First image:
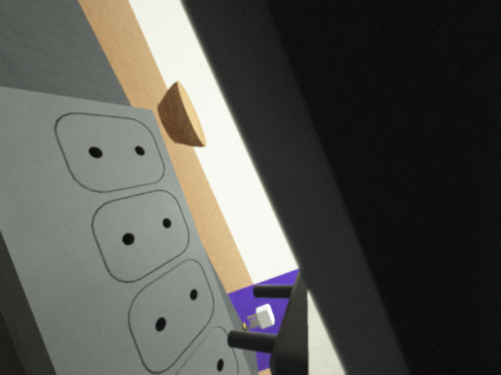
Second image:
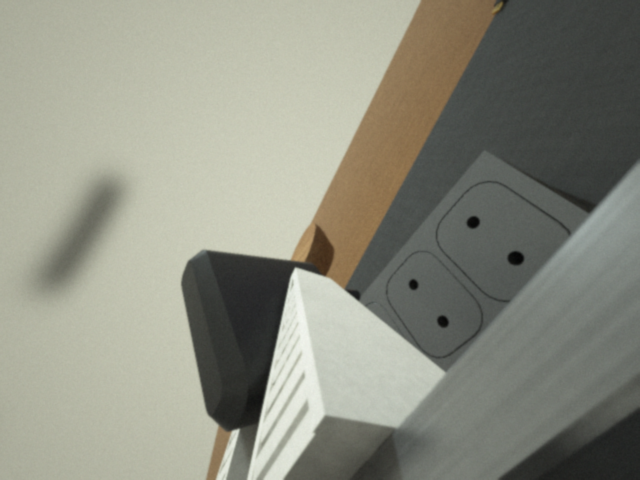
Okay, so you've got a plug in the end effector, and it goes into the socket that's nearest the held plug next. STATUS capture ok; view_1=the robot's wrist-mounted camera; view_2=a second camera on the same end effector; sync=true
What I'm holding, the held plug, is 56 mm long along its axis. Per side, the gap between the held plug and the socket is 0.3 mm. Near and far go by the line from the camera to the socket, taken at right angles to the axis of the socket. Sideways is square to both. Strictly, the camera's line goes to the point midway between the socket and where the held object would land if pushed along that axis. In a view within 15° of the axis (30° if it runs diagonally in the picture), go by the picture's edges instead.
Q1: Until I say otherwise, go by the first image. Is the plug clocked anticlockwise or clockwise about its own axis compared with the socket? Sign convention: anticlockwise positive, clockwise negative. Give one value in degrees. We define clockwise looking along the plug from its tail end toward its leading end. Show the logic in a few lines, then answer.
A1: Across its leading end, its midline runs from [226, 344] to [257, 287]
Matched to the socket, that would run from [224, 339] to [258, 291]
So it's rolled about 8° anticlockwise
Answer: 8
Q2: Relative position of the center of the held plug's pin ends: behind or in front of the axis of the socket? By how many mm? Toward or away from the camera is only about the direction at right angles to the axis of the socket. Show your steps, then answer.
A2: The first image: leading end at [244, 312], socket at [178, 308]
The second image: leading end at [373, 316], socket at [427, 302]
Let g be the gap along the axis, d the offset away from the first image's camera, and s the offset downward in the first image
s ≈ 1.9 mm
In the first image it looks 21.0 mm out along the axis: 0.64 g + 0.77 d - 0.01 s = 21.0
In the second image it looks 3.0 mm across the axis (down is positive): -1.0 d + 0.02 s = 3.0
Solving: g = 36.4 mm, d = -3.0 mm
Answer: in front, 3.0 mm
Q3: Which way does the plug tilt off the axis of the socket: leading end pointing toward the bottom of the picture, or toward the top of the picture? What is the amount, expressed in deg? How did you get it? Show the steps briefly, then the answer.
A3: Leading end at [244, 312]
20 mm back along its center line: [302, 315]
If it were straight, that would be at [300, 311]
The difference has a component of 4.7 px toward the bottom of the picture
At about 4.03 px/mm, that's 4.7 / 4.03 = 1.2 mm
Its tail end leans asin(1.2 / 20) = 3° that way, so its leading end points toward the top of the picture
Answer: up, 3 degrees
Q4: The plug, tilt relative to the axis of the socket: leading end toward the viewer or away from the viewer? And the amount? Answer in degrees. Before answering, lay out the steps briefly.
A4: If it were straight, the plug would be seen about 54° from end-on
It's seen about 57° from end-on
Its tail end leans 57 - 54 = 3° away from the viewer, so its leading end points toward the viewer
Answer: toward, 3 degrees
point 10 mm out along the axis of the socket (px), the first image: [195, 307]
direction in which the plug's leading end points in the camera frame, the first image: [-0.85, 0.22, 0.48]
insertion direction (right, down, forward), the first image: [-0.82, 0.29, 0.48]
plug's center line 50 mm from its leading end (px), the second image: [226, 322]
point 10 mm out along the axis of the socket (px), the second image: [413, 303]
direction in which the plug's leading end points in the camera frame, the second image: [0.75, 0.15, 0.64]
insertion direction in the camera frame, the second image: [0.79, 0.09, 0.61]
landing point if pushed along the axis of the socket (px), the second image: [432, 309]
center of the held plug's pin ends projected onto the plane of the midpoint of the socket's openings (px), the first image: [172, 313]
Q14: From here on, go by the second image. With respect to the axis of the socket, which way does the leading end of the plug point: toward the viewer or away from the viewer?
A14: away
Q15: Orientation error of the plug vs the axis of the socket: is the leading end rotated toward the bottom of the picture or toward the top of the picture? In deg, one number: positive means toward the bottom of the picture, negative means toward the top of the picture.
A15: 3
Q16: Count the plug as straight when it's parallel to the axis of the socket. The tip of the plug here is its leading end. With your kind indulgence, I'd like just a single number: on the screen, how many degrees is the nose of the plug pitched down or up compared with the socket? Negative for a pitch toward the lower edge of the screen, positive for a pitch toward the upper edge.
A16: -3°
